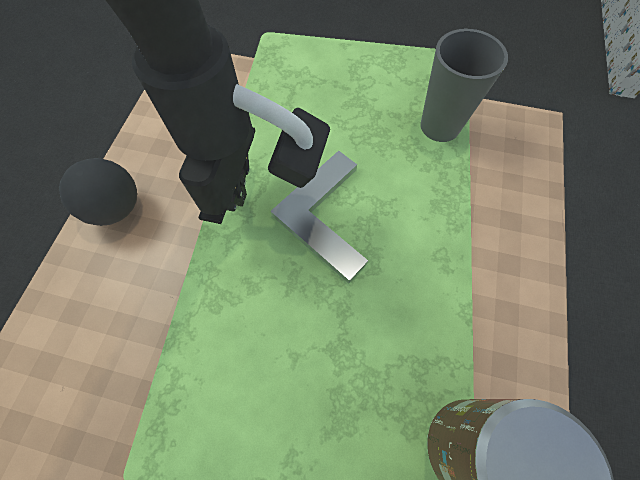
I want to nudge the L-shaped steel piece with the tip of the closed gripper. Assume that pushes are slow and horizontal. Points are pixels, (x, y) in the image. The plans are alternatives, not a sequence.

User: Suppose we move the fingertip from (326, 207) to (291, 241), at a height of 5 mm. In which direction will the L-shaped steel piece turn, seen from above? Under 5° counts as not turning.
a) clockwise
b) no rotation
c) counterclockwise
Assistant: b

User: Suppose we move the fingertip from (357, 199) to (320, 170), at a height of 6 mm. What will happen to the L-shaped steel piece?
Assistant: It slides, and turns counterclockwise by about 25° (seen from above).

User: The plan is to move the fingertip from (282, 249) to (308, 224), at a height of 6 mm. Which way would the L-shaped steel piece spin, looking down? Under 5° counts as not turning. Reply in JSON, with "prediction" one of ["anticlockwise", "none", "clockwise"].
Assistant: {"prediction": "none"}

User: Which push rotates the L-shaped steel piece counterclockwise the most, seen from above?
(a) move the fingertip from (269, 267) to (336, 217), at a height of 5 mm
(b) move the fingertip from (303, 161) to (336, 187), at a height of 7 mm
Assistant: (a)

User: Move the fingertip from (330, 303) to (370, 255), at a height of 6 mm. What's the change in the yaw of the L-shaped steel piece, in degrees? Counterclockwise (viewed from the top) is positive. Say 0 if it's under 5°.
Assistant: 26

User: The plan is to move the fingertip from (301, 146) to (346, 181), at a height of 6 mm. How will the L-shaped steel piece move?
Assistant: It slides, and turns clockwise by about 25° (seen from above).

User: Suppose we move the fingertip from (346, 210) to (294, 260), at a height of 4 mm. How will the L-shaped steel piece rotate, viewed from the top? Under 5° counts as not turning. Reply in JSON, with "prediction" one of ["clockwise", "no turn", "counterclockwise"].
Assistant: {"prediction": "clockwise"}

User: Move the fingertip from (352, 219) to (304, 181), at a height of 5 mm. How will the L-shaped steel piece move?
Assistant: It slides, and turns counterclockwise by about 25° (seen from above).

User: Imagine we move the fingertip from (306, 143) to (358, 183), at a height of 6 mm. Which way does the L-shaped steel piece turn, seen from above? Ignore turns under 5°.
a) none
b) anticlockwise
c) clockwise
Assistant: c

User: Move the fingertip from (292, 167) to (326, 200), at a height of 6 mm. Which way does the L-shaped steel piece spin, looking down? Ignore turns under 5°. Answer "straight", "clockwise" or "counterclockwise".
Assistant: clockwise
